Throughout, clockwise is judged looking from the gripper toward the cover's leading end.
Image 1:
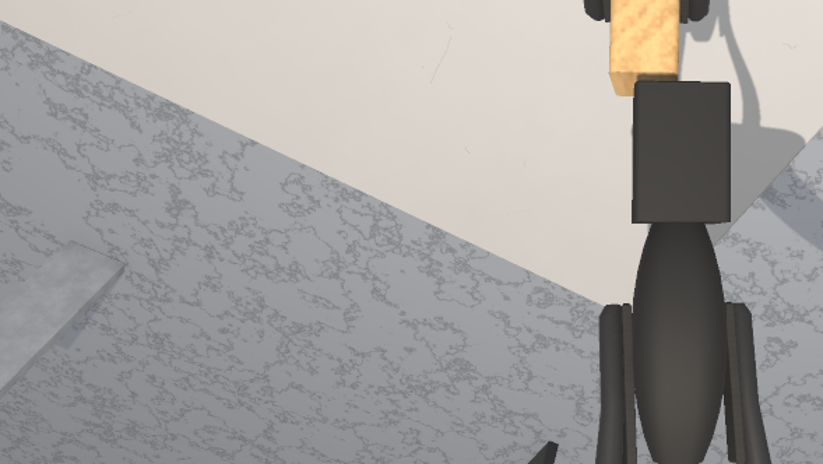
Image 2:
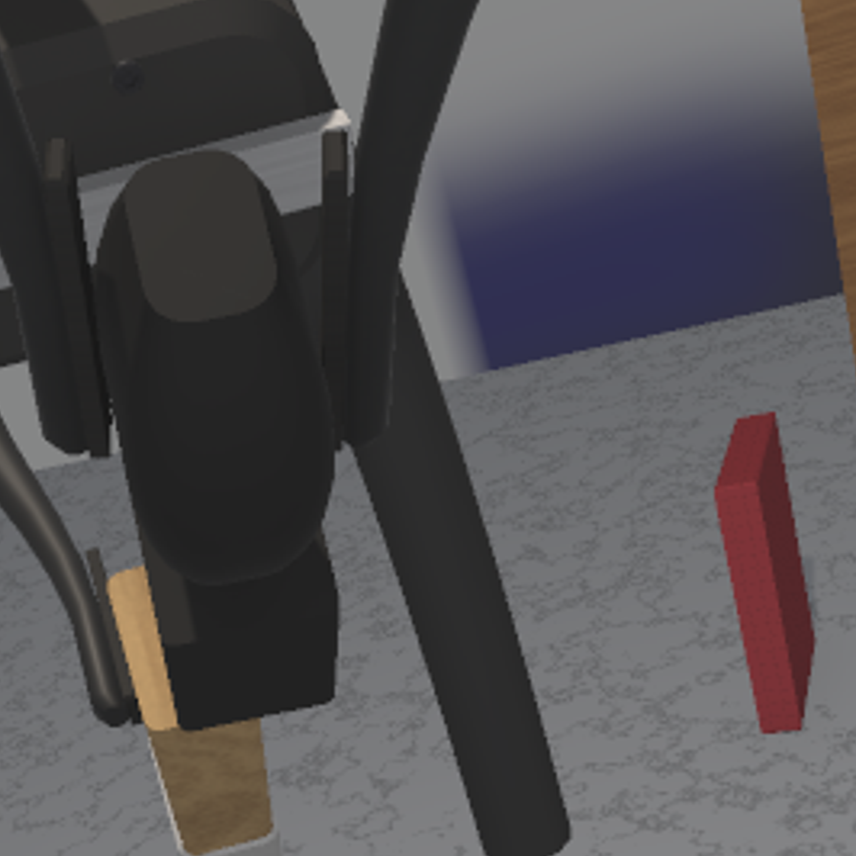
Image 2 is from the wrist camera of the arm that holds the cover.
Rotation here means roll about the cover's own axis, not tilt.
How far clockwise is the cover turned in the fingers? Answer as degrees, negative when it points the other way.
-10.9
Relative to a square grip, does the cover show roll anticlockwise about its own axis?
yes
